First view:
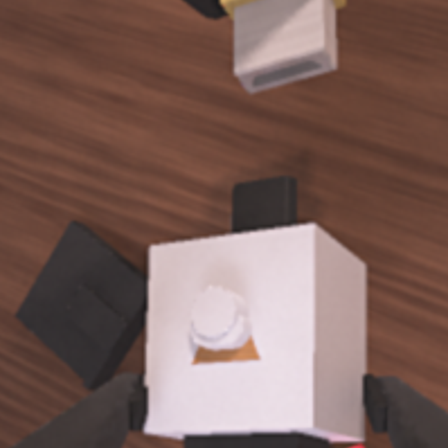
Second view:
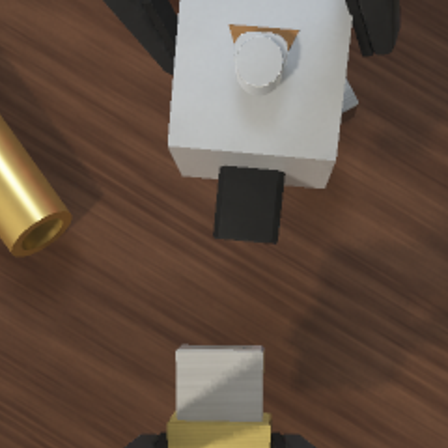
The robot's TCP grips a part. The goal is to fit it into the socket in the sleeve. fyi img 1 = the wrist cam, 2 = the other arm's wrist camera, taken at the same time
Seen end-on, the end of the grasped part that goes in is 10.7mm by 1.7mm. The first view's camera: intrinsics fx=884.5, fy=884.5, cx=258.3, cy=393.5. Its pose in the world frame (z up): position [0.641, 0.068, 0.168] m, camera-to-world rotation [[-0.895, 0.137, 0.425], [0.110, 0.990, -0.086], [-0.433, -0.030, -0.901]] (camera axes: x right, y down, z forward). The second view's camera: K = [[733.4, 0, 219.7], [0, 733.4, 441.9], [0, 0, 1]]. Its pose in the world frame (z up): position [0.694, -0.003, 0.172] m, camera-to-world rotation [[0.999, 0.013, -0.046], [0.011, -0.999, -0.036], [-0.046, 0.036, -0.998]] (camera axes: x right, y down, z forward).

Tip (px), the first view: x=262, y=181
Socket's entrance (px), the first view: x=285, y=72
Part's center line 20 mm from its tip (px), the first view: x=259, y=314
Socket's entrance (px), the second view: x=220, y=347
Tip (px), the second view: x=245, y=240
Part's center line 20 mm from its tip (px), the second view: x=258, y=112
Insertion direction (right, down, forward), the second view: [0.00, 0.96, 0.27]
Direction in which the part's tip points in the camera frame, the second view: [-0.10, 0.98, 0.14]
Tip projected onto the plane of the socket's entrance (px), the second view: x=244, y=347
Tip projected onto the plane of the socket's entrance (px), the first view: x=261, y=80
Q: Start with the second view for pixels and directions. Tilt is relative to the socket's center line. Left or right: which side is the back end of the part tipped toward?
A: Right
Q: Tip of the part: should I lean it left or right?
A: Right.
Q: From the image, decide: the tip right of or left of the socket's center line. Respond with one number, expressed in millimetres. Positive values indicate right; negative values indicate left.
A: 4
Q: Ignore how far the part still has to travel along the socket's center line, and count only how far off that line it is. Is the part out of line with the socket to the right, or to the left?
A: right
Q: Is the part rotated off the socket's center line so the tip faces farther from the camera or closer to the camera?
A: Closer
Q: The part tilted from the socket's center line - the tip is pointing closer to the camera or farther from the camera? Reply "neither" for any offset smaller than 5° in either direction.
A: Closer
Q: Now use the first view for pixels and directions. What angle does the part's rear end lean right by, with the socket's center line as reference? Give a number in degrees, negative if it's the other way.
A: -2
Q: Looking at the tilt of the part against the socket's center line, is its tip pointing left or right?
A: Right
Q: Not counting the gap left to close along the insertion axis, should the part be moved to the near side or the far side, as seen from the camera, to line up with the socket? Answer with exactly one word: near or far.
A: near
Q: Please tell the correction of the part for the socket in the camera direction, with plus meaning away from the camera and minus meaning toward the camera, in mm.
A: -2 mm
